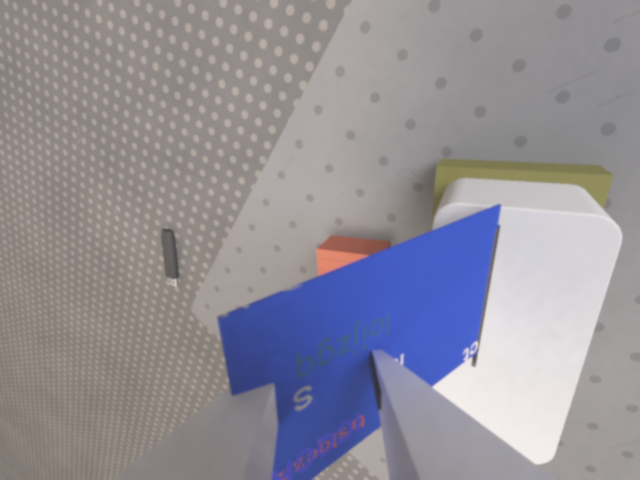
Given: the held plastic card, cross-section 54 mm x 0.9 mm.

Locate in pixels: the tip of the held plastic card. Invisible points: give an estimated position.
(487, 284)

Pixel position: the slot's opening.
(484, 301)

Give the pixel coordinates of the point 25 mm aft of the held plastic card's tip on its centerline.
(438, 314)

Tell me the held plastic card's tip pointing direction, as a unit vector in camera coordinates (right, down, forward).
[0.80, -0.27, 0.54]

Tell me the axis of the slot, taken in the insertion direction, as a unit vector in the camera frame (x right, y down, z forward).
[0.40, -0.36, 0.84]

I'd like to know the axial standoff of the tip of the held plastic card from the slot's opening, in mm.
3

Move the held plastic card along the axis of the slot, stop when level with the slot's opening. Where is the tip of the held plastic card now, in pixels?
(487, 281)

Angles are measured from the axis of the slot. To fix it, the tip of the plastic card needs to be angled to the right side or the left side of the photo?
It needs to be angled to the left side.

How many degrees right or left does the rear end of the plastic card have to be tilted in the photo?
30° right.

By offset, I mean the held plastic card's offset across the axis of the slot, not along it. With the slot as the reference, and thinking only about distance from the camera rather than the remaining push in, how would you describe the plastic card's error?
Closer to the camera than the target

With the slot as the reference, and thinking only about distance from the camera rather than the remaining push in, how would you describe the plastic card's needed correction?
Further from the camera

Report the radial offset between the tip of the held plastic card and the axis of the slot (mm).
8
